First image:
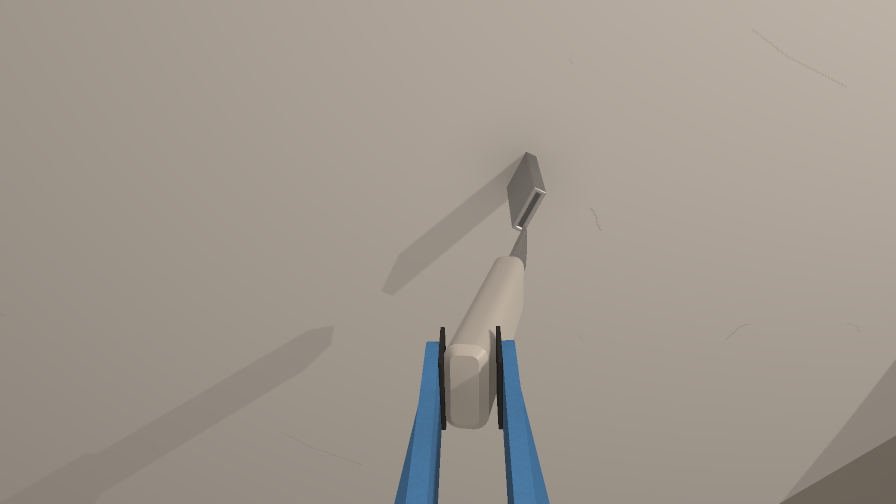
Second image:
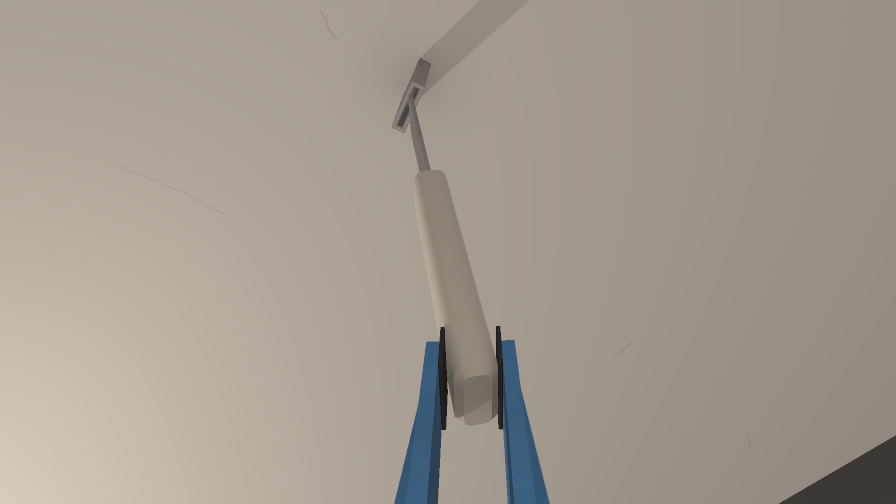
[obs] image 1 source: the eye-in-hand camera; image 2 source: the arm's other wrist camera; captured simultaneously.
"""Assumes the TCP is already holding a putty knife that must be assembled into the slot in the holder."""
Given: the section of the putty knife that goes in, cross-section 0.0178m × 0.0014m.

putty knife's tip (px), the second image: (409, 105)
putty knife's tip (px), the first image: (526, 242)
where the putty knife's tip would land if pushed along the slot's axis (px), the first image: (522, 223)
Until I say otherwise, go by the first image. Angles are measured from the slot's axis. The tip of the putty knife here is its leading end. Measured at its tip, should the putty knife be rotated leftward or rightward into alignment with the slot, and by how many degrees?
Leftward, 7°
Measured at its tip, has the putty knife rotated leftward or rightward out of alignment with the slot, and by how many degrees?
Rightward, 7°
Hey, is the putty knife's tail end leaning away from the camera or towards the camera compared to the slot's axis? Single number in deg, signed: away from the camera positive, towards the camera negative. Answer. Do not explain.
-14
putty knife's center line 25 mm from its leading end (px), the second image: (416, 135)
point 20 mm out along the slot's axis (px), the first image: (532, 228)
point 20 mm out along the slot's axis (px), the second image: (404, 119)
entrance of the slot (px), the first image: (529, 210)
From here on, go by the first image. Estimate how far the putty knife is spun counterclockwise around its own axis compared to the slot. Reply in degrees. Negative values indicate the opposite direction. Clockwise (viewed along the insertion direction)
27
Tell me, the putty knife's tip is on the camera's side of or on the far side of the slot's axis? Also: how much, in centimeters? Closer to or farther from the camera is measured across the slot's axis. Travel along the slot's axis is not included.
0.56 cm to the far side
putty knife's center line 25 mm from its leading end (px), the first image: (520, 256)
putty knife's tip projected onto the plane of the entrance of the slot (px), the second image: (413, 93)
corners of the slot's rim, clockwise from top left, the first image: (536, 192), (540, 194), (521, 228), (517, 226)
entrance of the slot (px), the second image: (407, 107)
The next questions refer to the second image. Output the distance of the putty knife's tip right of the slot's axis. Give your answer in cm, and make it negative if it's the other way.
0.26
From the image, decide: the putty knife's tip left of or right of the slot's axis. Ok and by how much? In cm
0.26 cm right
